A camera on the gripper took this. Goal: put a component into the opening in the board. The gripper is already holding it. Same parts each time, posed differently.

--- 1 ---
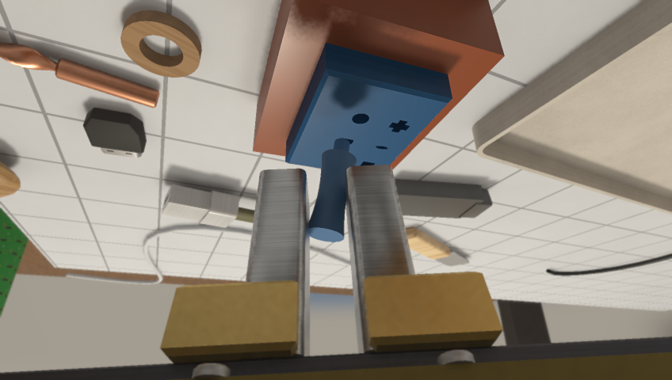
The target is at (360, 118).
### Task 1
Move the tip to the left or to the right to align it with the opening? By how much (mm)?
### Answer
right, 6 mm

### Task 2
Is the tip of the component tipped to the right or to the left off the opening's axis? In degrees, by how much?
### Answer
right, 10.5°

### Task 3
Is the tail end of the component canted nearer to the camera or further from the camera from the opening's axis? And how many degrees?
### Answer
nearer, 1.0°

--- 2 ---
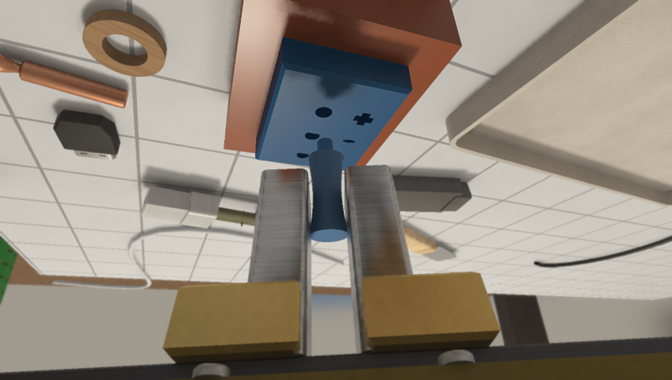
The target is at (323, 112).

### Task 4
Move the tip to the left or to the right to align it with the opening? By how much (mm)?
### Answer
0 mm

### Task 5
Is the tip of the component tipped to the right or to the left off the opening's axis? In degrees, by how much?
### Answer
0.0°

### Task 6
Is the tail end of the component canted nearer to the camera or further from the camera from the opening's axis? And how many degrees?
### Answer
0.0°
